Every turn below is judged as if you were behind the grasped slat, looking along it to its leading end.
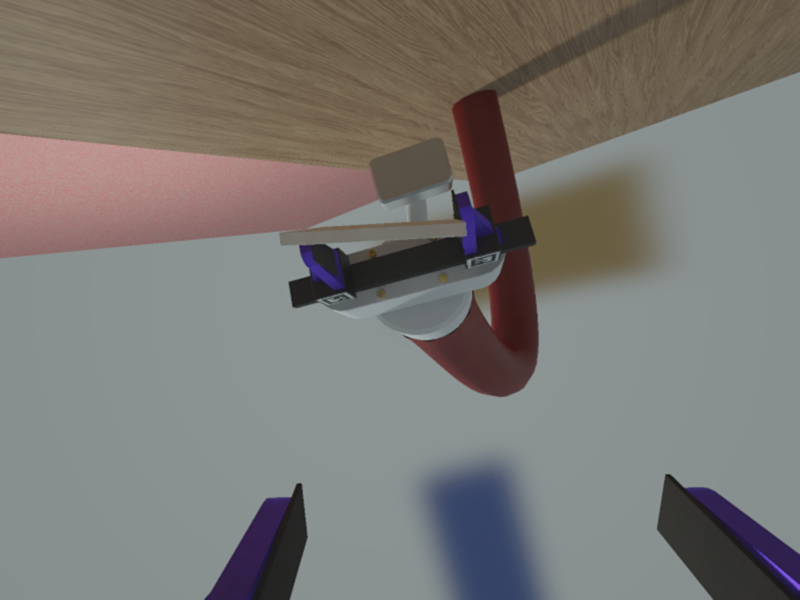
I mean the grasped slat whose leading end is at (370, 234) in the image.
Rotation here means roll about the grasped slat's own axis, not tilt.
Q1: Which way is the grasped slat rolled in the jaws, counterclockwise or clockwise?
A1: counterclockwise
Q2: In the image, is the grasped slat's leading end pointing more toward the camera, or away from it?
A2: toward
